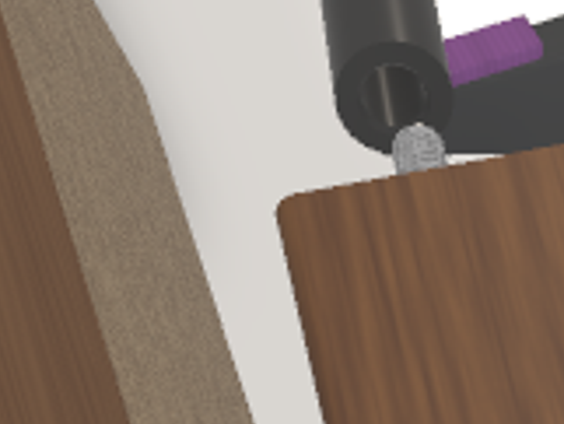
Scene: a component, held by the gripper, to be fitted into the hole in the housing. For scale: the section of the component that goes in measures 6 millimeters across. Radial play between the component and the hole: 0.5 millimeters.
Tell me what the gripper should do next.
Tilt the component's tail end 3.1 degrees to the left, pivoting on its tip. Shift the component 1.6 mm to the left and 3.0 mm nearer to the camera. Then guide it straight in.
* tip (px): (416, 148)
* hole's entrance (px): (394, 100)
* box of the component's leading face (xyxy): [391, 124, 442, 170]
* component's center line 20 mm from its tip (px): (450, 283)
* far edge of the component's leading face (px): (420, 170)
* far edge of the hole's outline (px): (399, 129)
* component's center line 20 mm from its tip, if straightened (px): (440, 285)
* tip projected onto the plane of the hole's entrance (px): (412, 123)
